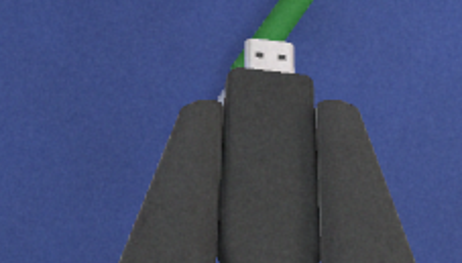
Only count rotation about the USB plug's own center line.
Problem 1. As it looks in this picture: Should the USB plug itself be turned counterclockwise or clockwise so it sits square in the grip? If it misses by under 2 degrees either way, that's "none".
counterclockwise
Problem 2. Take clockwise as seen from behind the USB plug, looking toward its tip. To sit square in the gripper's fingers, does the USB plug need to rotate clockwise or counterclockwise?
counterclockwise
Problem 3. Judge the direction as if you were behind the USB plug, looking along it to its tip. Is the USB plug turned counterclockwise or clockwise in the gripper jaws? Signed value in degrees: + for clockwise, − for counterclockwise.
12
